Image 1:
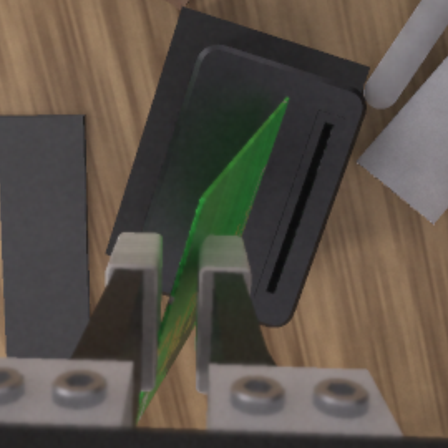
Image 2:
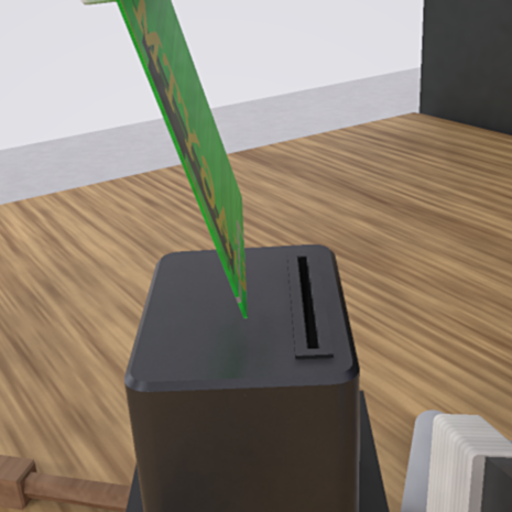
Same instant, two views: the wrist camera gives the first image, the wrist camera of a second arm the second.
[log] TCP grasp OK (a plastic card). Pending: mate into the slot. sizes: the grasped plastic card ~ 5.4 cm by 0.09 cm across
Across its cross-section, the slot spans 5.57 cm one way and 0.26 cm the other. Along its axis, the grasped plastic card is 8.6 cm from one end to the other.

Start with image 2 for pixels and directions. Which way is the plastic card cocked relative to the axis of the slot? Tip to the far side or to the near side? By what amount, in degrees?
13° to the far side

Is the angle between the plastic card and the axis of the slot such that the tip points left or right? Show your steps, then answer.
Tip at (243, 252)
50 mm back along its center line: (178, 80)
If it were straight, that would be at (230, 55)
The difference has a component of 50.5 px left
At about 4.32 px/mm, that's 50.5 / 4.32 = 11.7 mm
Its rear end leans asin(11.7 / 50) = 14° that way, so its tip points right
Final answer: right

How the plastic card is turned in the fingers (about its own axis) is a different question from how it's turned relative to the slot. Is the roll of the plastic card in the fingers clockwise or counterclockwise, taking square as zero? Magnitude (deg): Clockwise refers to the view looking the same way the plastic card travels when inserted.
15° clockwise

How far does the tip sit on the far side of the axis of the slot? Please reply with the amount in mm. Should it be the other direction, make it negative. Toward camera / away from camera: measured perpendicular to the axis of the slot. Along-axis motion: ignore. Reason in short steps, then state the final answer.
Image 2: tip at (243, 252), slot at (307, 296)
Image 1: tip at (258, 183), slot at (299, 209)
Let g be the gap along the axis, d the offset away from image 2's camera, and s the offset to the right in image 2
s ≈ -16.3 mm
In image 2 it looks 12.1 mm out along the axis: 0.9 g + 0.43 d + 0.02 s = 12.1
In image 1 it looks -5.1 mm across the axis (right is positive): 0.8 d + 0.6 s = -5.1
Solving: g = 11.0 mm, d = 5.8 mm
Final answer: 5.8
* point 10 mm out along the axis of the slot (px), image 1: (304, 217)
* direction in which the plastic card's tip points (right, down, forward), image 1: [0.30, -0.28, 0.91]
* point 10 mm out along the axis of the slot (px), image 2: (306, 261)
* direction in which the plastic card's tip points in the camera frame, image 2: [0.32, 0.72, 0.62]
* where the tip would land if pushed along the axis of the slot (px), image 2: (245, 290)
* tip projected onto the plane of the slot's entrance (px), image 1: (255, 176)
